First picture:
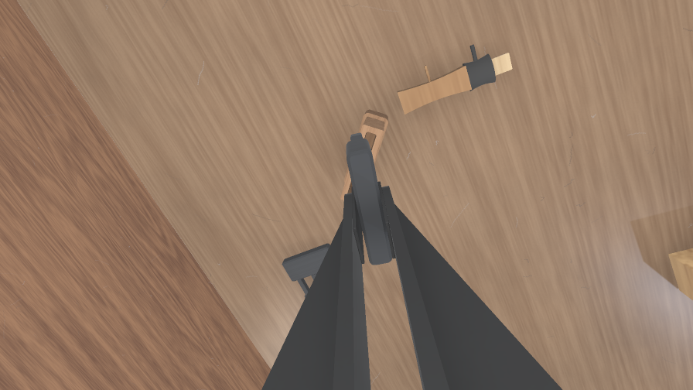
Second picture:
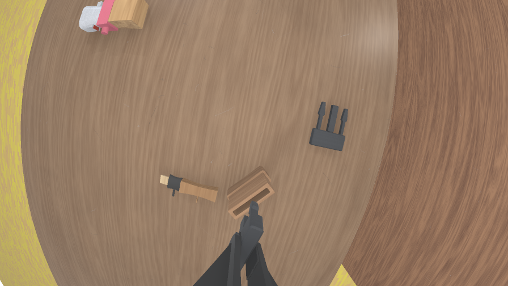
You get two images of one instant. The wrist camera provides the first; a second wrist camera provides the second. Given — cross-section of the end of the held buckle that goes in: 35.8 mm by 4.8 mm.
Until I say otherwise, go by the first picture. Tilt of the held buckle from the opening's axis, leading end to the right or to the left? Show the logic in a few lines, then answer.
Leading end at (363, 168)
30 mm back along its center line: (367, 193)
If it were straight, that would be at (356, 192)
The difference has a component of 10.7 px to the right
At about 2.79 px/mm, that's 10.7 / 2.79 = 3.8 mm
Its back end leans asin(3.8 / 30) = 7° that way, so its leading end points to the left
=> left
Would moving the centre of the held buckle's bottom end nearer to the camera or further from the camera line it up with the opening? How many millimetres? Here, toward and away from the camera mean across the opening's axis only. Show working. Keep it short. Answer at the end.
The first picture: leading end at (363, 168), opening at (361, 166)
The second picture: leading end at (245, 219), opening at (251, 202)
Let g be the gap along the axis, d the offset away from the first picture's camera, and s the offset to the right in the first picture
s ≈ 1.3 mm
In the first picture it looks 0.8 mm out along the axis: 0.29 g + 0.96 d - 0.01 s = 0.8
In the second picture it looks 12.3 mm out along the axis: 0.44 g - 0.44 d - 0.78 s = 12.3
Solving: g = 23.9 mm, d = -6.4 mm
=> further, 6.4 mm
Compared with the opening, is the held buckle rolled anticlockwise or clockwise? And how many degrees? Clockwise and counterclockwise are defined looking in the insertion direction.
anticlockwise, 28 degrees
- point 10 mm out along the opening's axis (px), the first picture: (359, 172)
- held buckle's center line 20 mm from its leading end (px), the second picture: (244, 233)
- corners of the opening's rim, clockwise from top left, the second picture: (232, 211), (266, 187), (270, 192), (236, 216)
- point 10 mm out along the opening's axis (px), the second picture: (252, 207)
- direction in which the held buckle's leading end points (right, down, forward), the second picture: [0.01, -0.07, 1.00]
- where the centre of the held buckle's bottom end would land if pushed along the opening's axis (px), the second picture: (244, 205)
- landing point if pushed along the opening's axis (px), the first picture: (366, 155)
